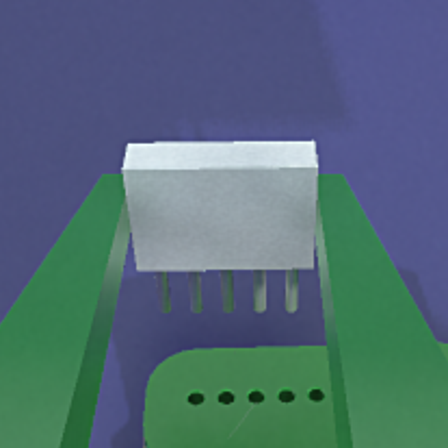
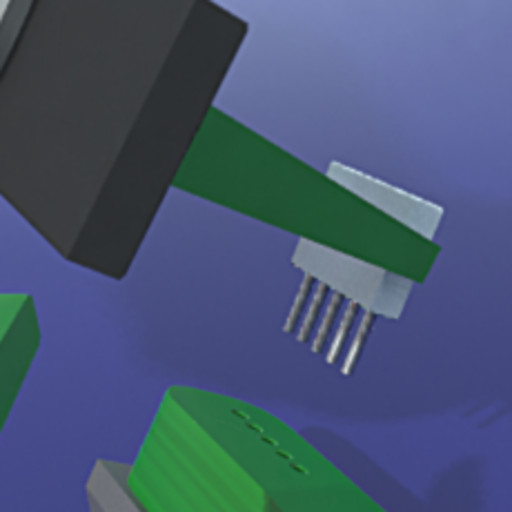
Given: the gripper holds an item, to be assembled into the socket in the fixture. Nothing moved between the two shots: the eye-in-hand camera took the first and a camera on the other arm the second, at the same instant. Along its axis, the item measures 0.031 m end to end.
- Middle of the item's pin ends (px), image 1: (228, 308)
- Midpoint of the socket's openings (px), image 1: (256, 395)
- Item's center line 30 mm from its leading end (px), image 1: (220, 157)
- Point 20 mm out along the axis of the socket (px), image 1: (257, 310)
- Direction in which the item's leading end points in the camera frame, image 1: [0.02, 0.78, 0.62]
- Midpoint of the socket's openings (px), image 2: (268, 440)
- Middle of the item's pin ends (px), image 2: (316, 351)
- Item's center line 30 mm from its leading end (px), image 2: (383, 187)
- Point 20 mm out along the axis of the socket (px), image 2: (318, 331)
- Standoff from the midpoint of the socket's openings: 15.8 mm
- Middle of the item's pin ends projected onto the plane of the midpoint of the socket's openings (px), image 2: (278, 433)
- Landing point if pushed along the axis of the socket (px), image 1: (229, 373)

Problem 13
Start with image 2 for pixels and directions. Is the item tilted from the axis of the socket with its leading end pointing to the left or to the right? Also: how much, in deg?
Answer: Right, 2°

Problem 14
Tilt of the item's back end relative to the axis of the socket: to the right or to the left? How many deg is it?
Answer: Left, 2°

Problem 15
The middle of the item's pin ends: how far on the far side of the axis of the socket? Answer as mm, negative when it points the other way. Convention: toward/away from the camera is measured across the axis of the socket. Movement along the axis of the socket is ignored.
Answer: 6.5

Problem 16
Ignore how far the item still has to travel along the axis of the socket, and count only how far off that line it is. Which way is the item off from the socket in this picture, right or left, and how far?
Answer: Right, 1.1 mm

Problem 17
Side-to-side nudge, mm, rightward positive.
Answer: -1.1 mm
